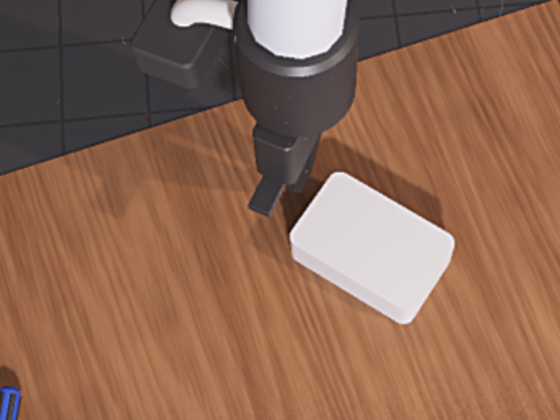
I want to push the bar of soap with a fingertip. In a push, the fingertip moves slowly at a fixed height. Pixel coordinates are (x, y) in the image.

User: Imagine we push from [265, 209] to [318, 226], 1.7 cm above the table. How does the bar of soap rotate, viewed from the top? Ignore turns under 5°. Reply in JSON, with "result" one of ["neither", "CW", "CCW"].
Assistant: {"result": "neither"}
